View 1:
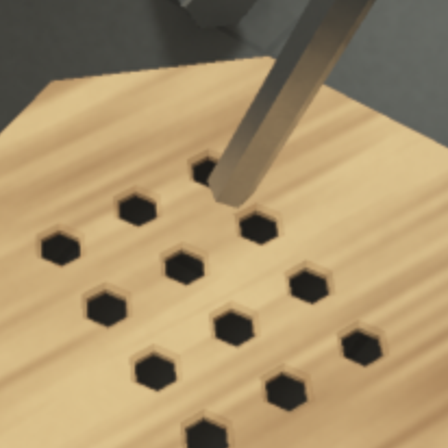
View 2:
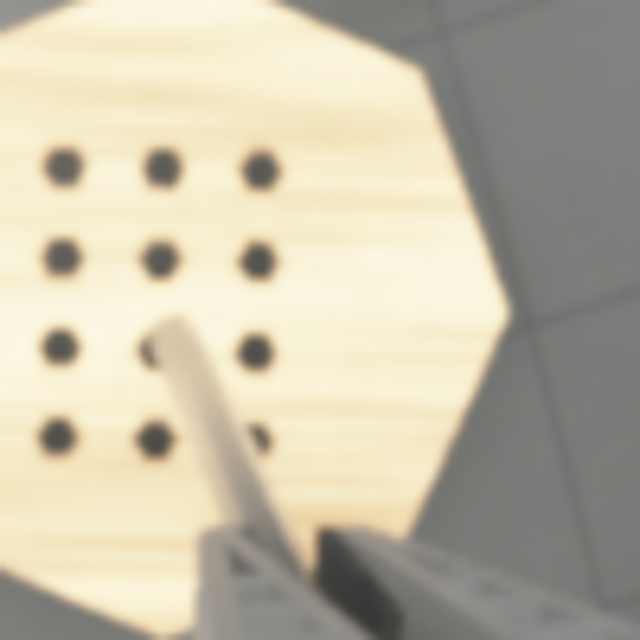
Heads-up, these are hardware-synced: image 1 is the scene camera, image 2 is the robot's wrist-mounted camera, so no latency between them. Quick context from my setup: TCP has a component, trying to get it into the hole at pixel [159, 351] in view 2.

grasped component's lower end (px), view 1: (229, 189)
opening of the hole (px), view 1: (234, 324)
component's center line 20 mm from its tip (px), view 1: (281, 102)
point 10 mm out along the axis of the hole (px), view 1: (242, 282)
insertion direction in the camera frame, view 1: [-0.07, 0.59, 0.81]
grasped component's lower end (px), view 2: (172, 334)
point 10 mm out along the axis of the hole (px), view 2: (164, 360)
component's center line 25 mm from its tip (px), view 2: (208, 413)
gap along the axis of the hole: 24 mm
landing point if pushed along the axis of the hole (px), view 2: (158, 314)
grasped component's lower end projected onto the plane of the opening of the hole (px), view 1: (212, 300)
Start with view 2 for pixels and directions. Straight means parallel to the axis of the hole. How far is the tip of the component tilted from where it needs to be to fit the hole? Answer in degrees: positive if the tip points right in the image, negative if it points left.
-5°
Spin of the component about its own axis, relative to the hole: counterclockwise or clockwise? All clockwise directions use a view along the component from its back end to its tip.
counterclockwise
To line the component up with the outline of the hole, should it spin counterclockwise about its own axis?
no
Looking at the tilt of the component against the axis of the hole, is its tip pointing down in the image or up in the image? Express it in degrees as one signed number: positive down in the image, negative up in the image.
-13
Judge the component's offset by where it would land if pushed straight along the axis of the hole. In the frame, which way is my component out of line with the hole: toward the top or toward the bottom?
top
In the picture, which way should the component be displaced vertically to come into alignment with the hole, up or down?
Down
